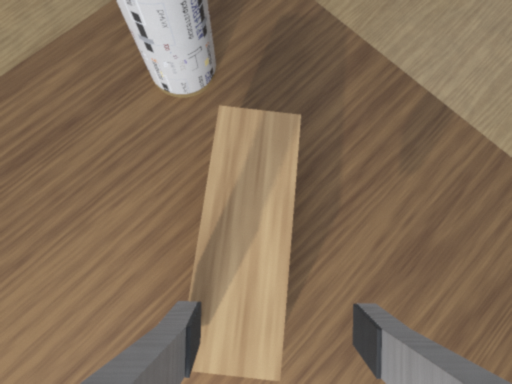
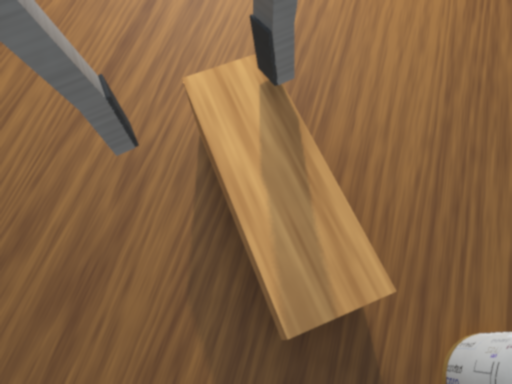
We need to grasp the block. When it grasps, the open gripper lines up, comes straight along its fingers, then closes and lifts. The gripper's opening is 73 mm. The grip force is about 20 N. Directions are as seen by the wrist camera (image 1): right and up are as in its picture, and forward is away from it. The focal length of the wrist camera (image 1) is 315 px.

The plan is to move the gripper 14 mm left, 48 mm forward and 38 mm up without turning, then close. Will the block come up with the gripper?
Yes.

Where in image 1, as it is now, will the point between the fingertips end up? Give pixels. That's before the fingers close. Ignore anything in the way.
[250, 231]

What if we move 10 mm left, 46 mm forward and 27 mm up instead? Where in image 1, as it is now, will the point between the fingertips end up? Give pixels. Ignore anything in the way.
[256, 249]

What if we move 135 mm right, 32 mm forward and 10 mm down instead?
[505, 316]

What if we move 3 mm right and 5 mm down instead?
[283, 333]
